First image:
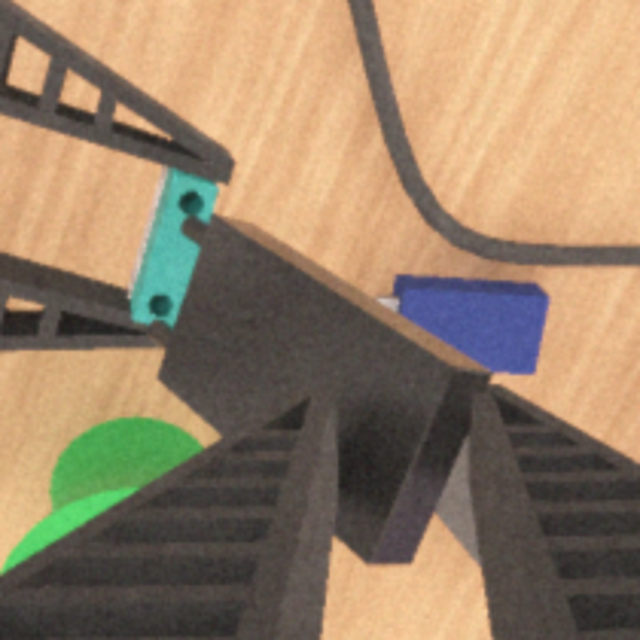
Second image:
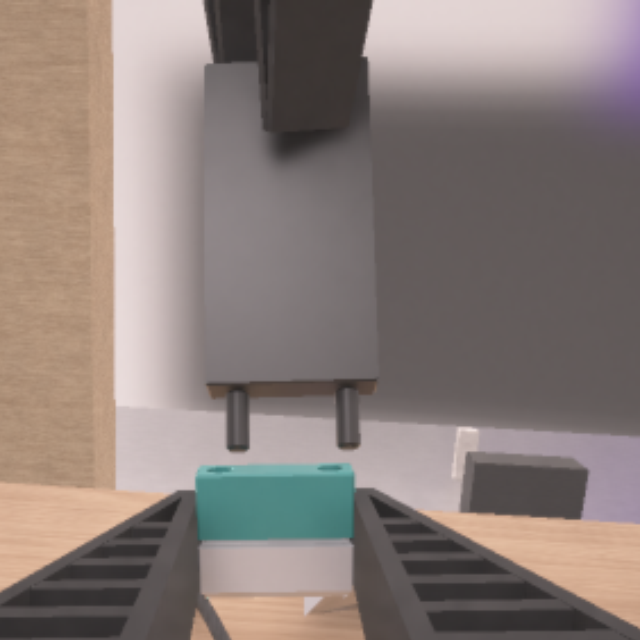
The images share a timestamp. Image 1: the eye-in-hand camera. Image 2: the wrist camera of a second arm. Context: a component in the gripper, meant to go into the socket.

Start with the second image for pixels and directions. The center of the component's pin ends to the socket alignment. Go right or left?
left
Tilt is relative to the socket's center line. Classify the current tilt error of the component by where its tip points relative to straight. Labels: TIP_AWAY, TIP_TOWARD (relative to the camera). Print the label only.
TIP_TOWARD
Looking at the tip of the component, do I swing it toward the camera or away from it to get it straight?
Away
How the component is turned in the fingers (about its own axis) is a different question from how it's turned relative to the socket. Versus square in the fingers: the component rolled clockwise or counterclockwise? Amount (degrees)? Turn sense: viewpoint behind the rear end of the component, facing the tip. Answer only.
29 degrees clockwise
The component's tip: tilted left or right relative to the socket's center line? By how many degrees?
0 degrees
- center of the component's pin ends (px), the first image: [172, 277]
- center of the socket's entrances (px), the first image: [175, 255]
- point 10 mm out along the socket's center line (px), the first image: [180, 269]
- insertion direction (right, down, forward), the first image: [-0.25, -0.39, 0.89]
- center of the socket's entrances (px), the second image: [274, 468]
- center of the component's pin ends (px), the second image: [293, 449]
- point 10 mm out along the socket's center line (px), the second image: [273, 414]
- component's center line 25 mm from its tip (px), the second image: [290, 318]
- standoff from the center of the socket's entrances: 3.4 mm
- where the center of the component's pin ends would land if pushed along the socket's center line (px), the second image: [293, 468]
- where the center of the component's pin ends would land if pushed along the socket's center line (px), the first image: [170, 272]
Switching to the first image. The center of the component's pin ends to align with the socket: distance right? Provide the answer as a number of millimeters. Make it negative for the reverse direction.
1.7
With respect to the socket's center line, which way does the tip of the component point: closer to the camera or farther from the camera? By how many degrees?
14 degrees closer
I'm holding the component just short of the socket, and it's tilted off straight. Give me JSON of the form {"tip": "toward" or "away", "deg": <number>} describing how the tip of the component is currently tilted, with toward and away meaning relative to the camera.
{"tip": "toward", "deg": 14}
